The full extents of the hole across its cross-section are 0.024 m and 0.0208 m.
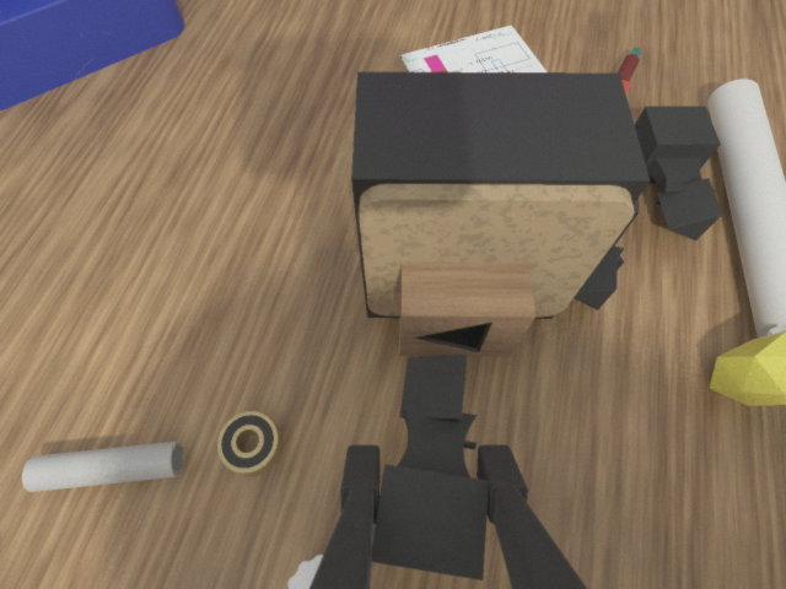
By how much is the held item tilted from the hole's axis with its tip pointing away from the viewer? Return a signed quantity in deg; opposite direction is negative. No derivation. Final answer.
1

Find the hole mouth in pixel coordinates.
[461, 338]

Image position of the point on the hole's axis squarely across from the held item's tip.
[462, 364]

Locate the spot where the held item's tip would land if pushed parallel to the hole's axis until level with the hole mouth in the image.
[442, 334]

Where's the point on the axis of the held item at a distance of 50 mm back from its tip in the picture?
[424, 540]

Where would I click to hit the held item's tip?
[443, 361]

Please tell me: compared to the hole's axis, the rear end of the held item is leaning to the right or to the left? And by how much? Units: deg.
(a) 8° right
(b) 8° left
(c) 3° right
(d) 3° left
b

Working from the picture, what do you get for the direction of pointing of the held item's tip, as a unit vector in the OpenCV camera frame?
[0.15, -0.89, 0.44]
